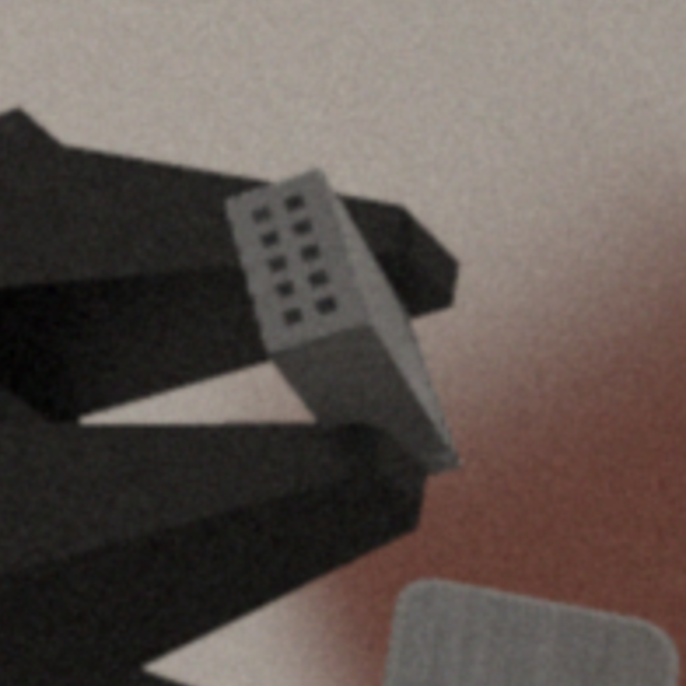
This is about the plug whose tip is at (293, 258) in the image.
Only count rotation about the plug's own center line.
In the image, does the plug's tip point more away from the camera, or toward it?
Toward

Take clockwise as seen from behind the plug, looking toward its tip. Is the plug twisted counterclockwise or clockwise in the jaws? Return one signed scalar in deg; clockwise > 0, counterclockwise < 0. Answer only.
21

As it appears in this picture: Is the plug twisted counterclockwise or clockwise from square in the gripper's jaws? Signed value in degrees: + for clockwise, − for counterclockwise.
-21
